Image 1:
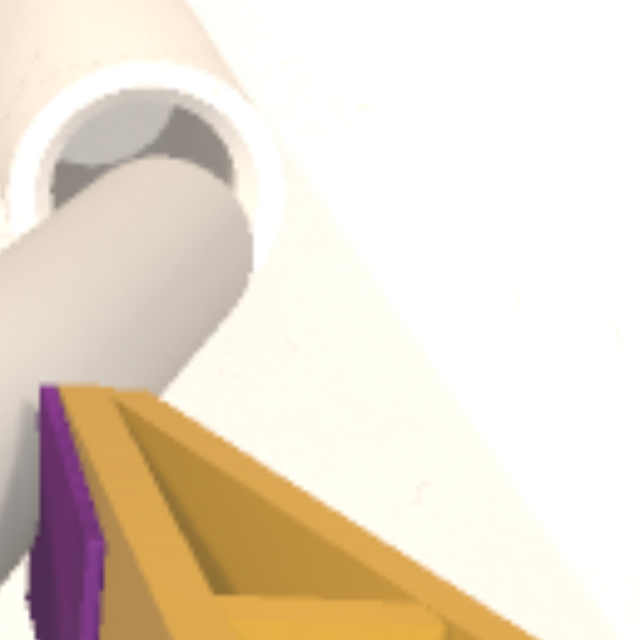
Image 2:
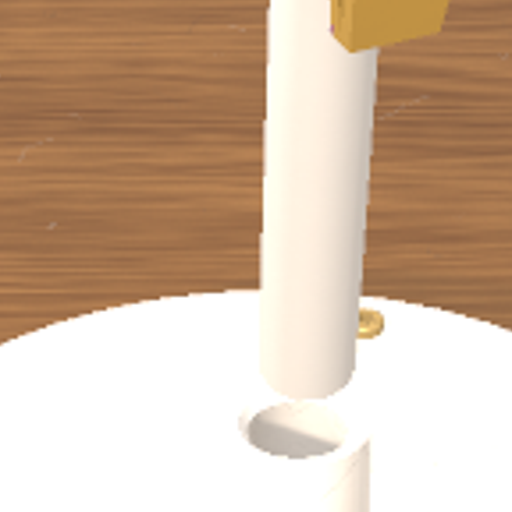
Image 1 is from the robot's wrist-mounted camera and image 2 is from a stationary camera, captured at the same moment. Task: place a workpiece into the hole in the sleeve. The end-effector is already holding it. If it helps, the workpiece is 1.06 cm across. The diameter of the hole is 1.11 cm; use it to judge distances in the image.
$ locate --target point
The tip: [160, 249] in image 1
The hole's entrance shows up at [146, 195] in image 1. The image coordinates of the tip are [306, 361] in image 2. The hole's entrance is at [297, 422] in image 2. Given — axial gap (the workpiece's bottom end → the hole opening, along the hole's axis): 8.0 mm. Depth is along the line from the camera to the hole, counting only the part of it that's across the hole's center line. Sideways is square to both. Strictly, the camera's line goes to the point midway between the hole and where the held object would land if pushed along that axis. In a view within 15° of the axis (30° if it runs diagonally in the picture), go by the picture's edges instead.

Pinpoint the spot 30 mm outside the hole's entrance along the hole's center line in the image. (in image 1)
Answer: [221, 356]

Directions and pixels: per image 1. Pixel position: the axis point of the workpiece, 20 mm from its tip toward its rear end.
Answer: [98, 307]

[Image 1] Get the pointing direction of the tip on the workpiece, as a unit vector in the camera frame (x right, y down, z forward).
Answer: [0.30, -0.09, 0.95]

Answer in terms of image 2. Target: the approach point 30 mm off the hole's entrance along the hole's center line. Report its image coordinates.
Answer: [301, 191]

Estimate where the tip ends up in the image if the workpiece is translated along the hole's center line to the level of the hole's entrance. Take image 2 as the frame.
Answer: [305, 421]

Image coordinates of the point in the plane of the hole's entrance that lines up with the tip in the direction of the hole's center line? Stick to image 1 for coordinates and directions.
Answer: [142, 210]

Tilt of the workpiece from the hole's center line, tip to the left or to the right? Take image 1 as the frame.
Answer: right

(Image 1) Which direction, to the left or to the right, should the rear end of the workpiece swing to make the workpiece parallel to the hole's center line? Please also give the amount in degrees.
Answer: 12 degrees right

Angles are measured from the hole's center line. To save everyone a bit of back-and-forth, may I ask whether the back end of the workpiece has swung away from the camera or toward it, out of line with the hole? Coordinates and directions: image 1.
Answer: Toward

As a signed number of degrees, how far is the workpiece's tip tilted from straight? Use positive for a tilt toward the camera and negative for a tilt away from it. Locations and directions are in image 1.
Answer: -14°

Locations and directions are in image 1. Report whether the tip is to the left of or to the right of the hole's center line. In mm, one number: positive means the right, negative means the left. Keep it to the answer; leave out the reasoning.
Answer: -0.5

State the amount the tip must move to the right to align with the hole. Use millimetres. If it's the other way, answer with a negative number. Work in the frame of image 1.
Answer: 0.5

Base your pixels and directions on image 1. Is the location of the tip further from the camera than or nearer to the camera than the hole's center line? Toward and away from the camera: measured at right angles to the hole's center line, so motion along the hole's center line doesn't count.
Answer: further

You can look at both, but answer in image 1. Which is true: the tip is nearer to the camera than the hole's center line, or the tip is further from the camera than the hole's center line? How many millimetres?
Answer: 0.7 mm further

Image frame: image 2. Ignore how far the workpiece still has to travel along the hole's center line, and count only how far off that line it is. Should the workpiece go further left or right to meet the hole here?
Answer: left

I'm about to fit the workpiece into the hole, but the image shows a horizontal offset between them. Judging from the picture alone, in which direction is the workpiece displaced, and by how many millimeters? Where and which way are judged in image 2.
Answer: Right, 0.9 mm.
